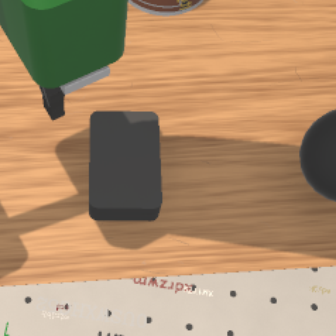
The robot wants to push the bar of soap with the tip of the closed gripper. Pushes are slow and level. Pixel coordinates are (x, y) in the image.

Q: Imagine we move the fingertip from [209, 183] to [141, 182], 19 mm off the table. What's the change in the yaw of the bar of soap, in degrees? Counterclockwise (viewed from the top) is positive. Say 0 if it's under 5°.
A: -18
